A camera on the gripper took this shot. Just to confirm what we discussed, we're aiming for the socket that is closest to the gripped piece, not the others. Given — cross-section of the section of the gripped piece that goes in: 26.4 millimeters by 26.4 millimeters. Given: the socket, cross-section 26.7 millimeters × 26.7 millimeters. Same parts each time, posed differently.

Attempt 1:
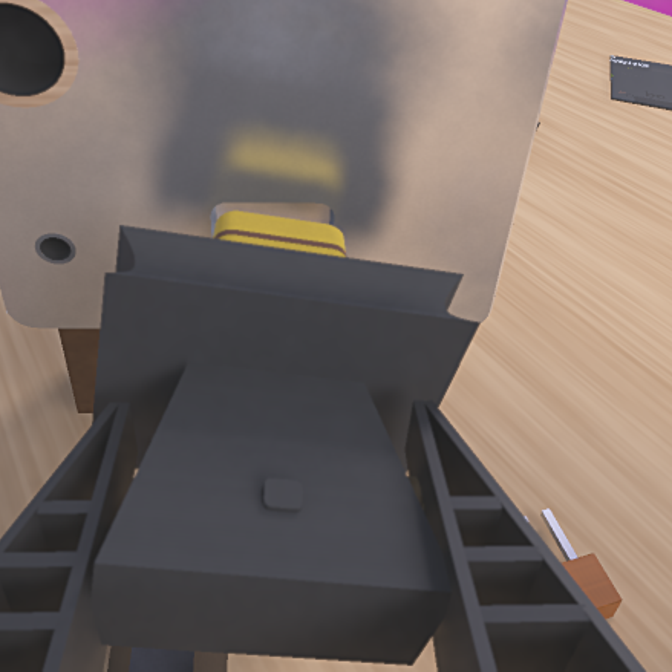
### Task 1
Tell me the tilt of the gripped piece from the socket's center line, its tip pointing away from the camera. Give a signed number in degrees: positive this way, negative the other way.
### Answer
0

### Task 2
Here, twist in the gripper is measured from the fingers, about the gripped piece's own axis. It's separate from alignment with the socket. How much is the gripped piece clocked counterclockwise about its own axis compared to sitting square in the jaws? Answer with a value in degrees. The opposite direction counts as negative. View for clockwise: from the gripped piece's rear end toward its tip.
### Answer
-11

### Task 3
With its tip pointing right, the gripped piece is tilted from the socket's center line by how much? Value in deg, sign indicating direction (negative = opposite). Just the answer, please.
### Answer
-1

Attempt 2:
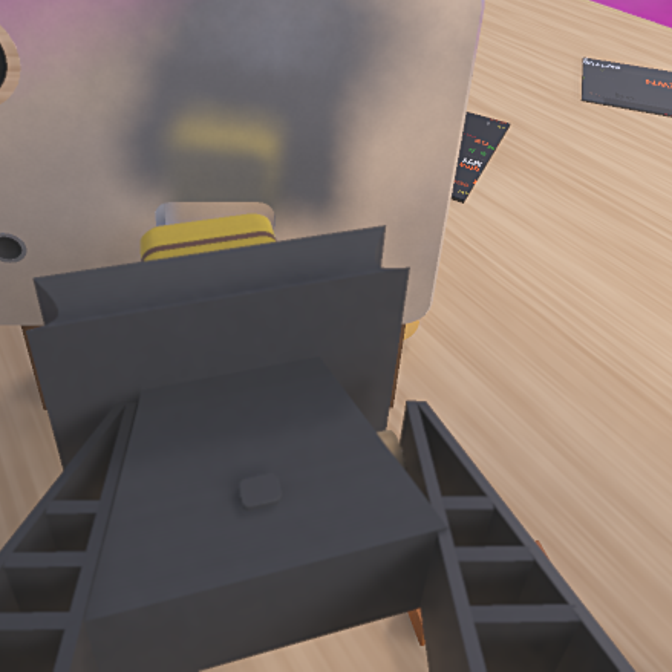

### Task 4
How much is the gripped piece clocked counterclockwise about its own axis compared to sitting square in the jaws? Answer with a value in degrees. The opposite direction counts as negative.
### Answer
0

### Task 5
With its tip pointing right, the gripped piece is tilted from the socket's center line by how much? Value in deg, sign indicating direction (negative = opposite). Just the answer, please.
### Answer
-13

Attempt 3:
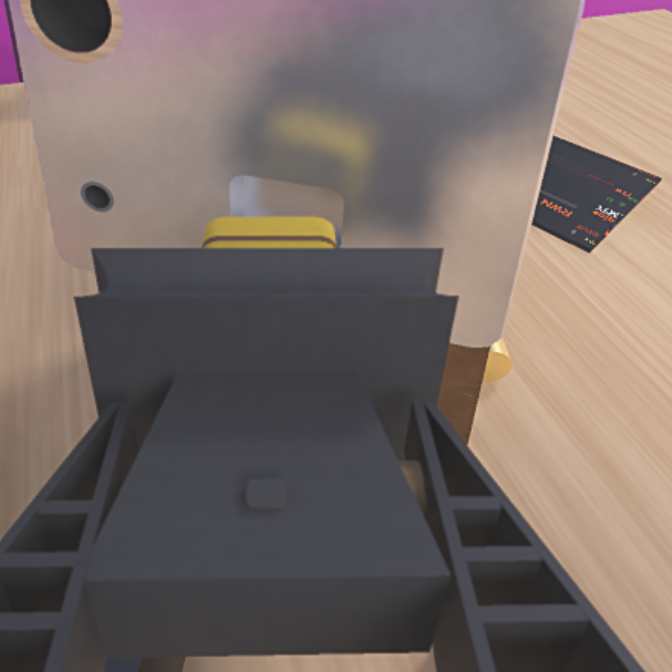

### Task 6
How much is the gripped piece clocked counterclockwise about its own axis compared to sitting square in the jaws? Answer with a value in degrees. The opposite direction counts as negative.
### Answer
0

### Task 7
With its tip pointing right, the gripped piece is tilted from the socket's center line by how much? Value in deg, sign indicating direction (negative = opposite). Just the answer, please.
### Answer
-15

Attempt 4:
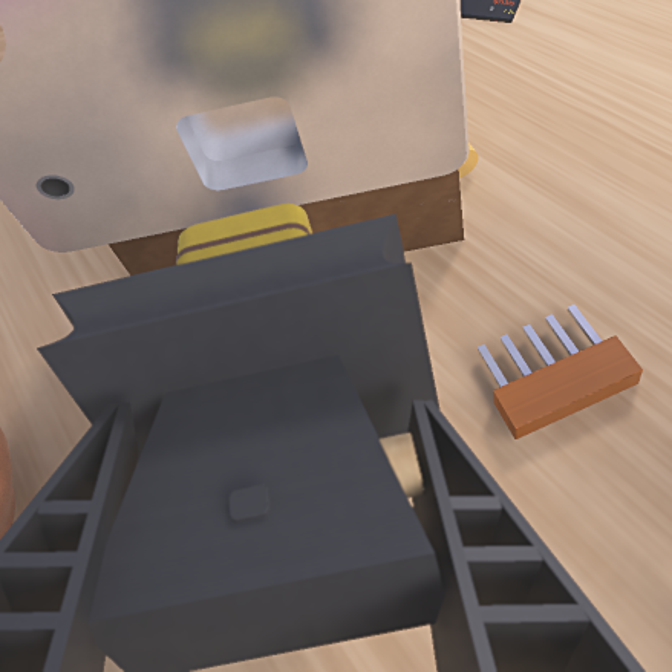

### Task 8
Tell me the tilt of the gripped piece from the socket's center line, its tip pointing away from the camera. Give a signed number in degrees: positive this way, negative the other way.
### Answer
10

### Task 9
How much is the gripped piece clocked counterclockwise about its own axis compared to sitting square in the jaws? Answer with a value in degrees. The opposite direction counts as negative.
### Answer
15

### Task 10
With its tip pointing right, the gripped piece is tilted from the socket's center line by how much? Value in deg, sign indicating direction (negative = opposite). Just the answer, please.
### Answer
0
